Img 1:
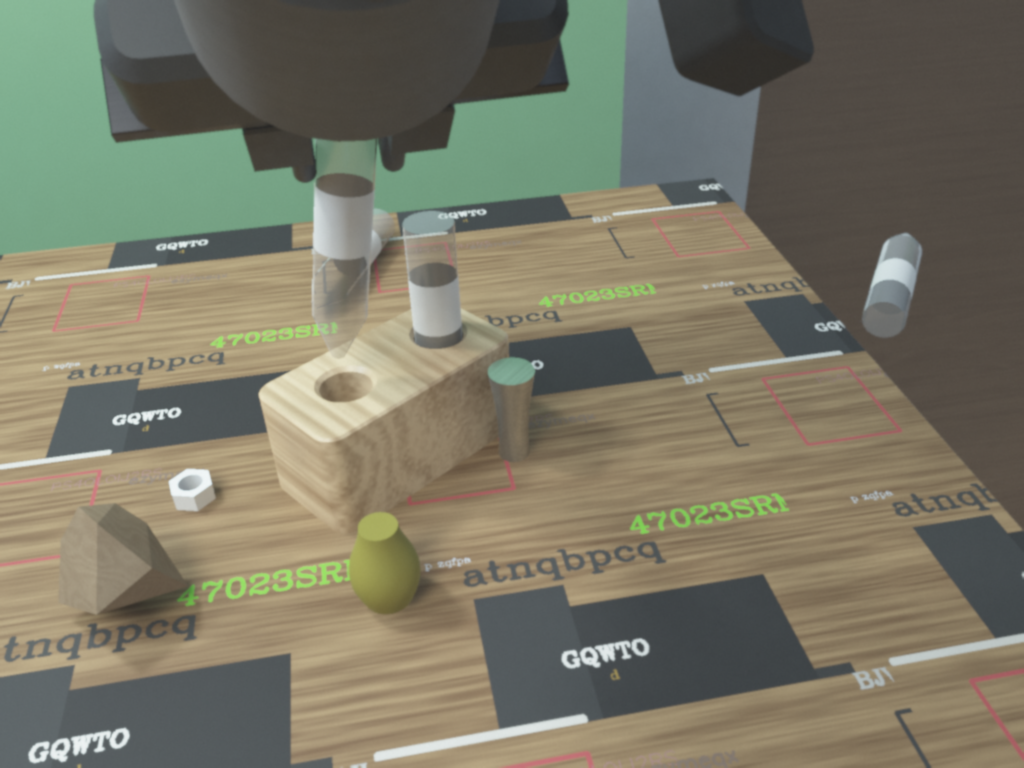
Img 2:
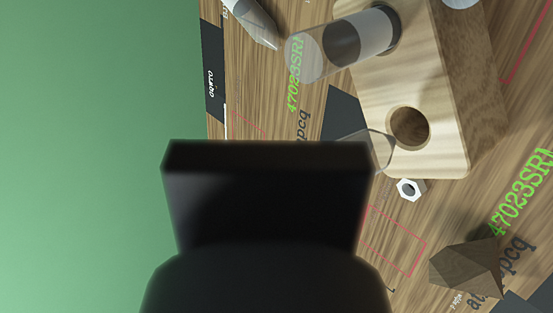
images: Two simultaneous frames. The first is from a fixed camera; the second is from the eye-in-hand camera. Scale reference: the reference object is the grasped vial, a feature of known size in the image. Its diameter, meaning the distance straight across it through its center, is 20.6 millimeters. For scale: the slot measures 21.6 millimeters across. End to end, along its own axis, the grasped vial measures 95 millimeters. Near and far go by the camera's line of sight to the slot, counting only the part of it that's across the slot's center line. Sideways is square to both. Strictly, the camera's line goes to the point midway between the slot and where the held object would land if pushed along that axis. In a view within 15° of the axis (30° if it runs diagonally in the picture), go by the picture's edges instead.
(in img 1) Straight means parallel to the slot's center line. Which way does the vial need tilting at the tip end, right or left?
Right
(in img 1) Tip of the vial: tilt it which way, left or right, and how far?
10° to the right
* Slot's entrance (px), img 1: (345, 383)
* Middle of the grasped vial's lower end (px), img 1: (338, 355)
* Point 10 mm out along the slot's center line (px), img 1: (342, 363)
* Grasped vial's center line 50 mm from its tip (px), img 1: (342, 240)
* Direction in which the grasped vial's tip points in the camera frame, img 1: [-0.14, 0.82, 0.56]
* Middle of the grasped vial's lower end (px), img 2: (391, 140)
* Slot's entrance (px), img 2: (407, 128)
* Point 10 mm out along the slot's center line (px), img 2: (396, 135)
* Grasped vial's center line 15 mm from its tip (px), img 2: (374, 148)
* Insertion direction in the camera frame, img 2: [0.72, -0.41, 0.56]
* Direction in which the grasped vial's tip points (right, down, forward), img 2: [0.70, -0.27, 0.66]
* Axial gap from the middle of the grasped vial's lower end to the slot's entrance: 14.2 mm
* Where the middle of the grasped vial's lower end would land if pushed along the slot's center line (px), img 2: (406, 129)
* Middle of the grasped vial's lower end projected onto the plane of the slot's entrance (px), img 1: (343, 384)
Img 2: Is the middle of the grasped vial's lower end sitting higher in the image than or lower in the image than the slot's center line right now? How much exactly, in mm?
Lower, 0.7 mm
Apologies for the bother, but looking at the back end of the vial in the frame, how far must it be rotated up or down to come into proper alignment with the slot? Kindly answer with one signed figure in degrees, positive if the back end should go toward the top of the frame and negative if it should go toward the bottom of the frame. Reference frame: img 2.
-5°
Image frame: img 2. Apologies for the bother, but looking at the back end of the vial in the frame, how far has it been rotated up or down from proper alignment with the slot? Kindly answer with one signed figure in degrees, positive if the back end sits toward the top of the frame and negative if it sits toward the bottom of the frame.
+5°
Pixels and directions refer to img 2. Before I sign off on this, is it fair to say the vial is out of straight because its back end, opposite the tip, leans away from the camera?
No
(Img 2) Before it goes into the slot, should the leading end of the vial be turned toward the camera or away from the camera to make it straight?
toward
